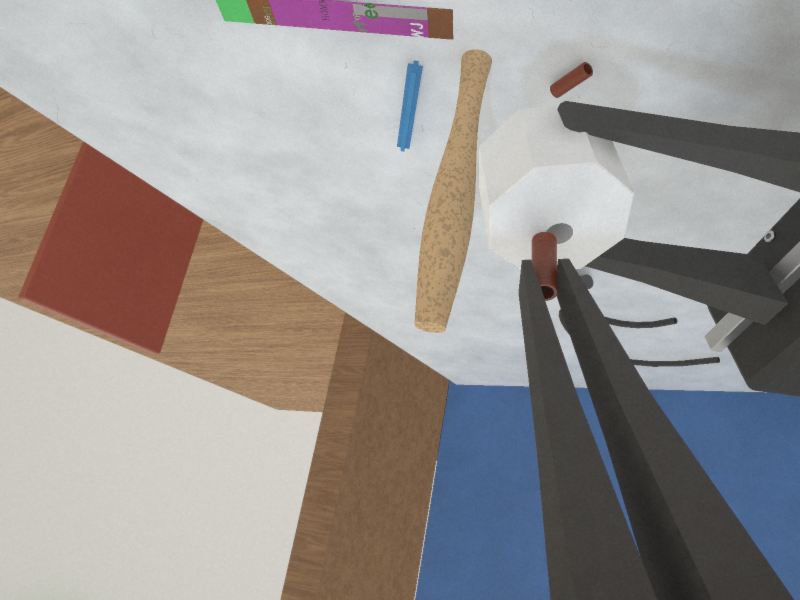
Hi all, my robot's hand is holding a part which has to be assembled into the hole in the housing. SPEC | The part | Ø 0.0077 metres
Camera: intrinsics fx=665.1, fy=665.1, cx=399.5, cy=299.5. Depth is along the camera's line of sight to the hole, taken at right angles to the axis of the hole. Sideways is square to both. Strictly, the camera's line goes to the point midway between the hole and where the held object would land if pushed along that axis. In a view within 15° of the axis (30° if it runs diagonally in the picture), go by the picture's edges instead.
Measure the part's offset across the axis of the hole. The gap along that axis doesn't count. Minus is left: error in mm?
-4.9 mm
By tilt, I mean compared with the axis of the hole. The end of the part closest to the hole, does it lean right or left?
It leans right.
